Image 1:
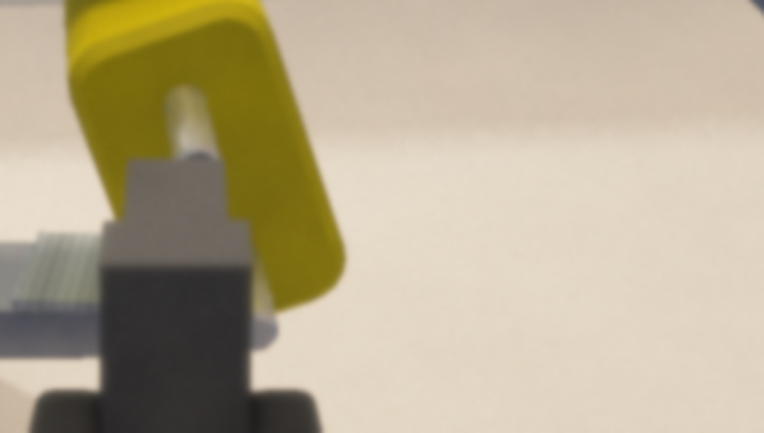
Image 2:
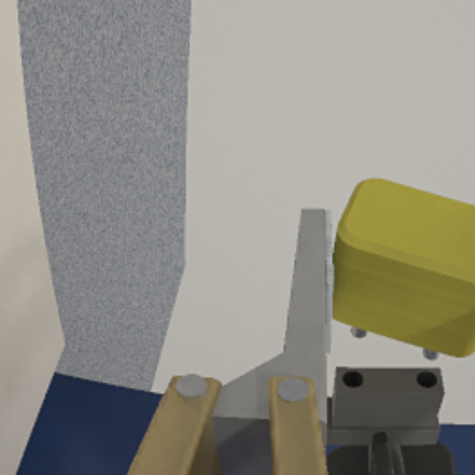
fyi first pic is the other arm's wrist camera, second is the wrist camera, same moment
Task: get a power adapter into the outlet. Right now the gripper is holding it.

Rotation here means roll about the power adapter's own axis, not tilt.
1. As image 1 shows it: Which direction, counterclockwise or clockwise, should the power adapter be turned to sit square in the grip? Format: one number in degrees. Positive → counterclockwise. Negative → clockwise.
-19

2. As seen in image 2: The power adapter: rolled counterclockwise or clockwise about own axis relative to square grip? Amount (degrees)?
Clockwise, 19°
